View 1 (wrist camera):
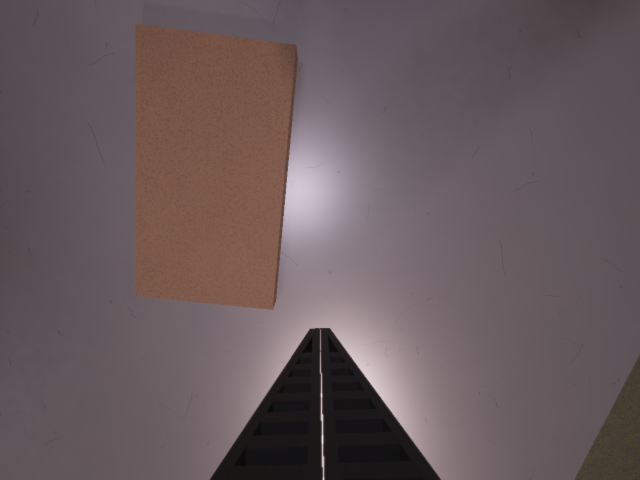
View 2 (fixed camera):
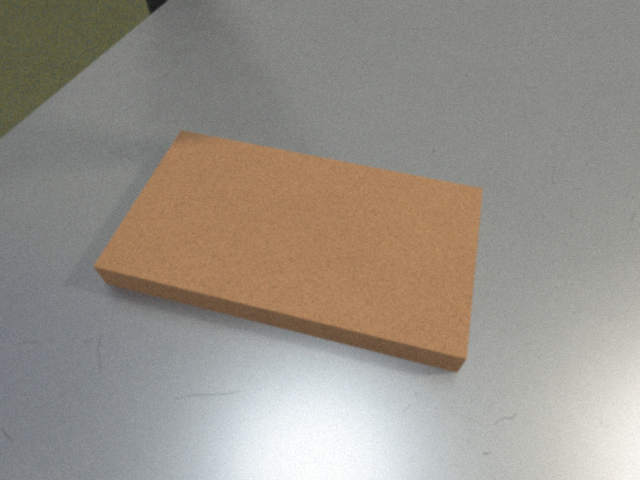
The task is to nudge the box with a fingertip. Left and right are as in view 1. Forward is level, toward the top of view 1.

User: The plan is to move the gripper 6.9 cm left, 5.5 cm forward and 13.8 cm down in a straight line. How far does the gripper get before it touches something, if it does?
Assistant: About 14.8 cm
